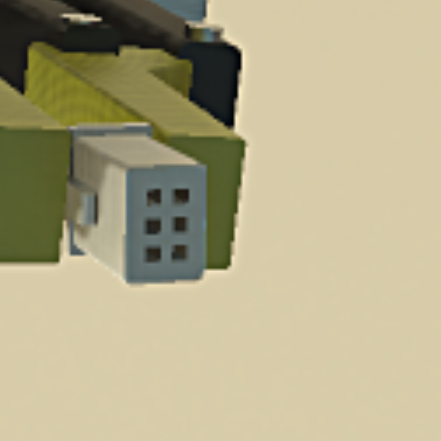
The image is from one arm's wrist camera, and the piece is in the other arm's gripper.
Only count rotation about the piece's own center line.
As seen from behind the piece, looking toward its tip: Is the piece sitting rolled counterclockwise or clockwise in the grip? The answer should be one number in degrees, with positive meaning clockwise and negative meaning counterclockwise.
5
